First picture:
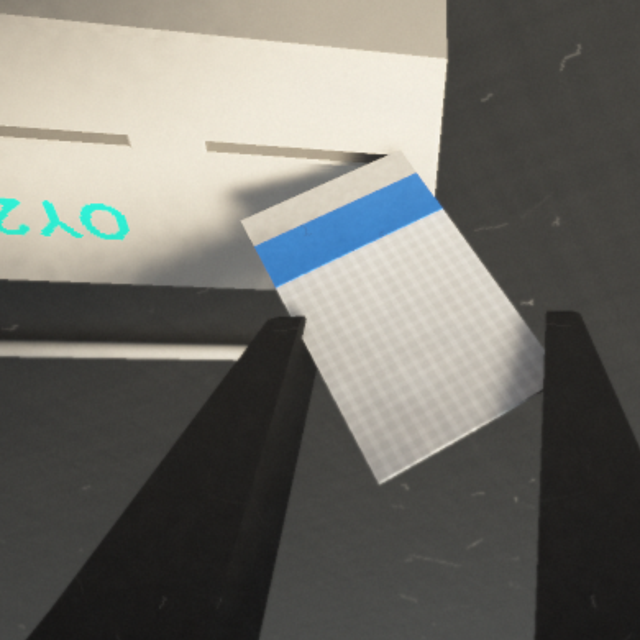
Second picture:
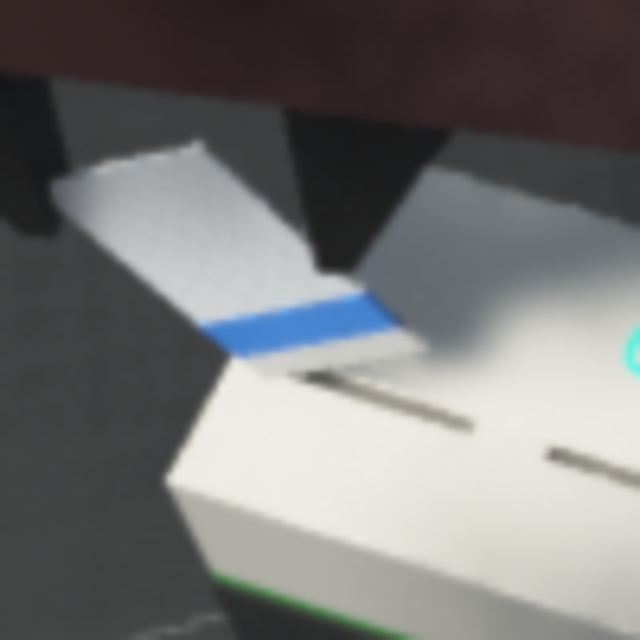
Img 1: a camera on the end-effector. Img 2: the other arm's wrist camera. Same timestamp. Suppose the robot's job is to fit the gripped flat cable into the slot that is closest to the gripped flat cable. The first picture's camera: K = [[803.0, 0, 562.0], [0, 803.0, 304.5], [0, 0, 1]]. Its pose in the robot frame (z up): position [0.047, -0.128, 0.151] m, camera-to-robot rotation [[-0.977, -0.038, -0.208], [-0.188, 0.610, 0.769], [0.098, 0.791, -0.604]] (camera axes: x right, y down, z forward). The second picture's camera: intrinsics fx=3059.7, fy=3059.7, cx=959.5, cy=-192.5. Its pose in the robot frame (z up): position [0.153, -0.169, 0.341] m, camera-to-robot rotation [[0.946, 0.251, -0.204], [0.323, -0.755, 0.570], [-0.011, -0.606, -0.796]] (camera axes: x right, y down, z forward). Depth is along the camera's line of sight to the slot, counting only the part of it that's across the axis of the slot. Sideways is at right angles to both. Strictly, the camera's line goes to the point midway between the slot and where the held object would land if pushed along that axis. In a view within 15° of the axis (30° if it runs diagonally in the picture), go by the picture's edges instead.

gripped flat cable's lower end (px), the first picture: (323, 186)
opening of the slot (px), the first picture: (298, 155)
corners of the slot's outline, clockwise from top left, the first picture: (204, 142), (387, 156), (387, 166), (206, 153)
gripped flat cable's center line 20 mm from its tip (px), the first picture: (406, 318)
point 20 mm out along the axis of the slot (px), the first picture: (276, 299)
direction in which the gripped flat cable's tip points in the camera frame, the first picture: [-0.53, -0.69, 0.48]
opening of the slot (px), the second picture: (379, 396)
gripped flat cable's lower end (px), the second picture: (344, 362)
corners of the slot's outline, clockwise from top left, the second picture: (291, 359), (476, 419), (469, 432), (284, 373)
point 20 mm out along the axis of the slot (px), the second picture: (342, 292)
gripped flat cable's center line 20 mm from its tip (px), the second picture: (212, 248)
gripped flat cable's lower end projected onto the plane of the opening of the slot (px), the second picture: (352, 383)
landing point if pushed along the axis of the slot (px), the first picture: (327, 159)
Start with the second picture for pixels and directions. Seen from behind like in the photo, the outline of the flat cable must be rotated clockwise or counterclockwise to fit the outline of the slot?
clockwise
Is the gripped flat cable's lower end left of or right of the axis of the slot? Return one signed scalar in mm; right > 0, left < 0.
-1.9
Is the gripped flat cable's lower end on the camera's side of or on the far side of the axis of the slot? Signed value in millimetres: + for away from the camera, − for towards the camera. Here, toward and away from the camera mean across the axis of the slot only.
2.3
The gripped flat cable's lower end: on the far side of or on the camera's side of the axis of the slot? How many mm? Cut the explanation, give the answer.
2.3 mm to the far side
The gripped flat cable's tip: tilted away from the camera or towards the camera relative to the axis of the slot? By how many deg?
17 degrees towards
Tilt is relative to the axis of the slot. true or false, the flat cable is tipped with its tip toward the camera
true
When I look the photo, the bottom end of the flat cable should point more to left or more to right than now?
left
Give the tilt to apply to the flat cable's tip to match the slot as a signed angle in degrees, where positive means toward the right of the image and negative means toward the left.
-21°
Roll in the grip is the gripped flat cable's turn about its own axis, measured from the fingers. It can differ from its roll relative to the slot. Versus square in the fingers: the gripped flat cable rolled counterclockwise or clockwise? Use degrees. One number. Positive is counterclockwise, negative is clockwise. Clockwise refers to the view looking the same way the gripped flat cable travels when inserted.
-1
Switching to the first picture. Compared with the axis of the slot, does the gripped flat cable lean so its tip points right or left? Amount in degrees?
26 degrees left
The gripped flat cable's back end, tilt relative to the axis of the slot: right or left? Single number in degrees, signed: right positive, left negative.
26
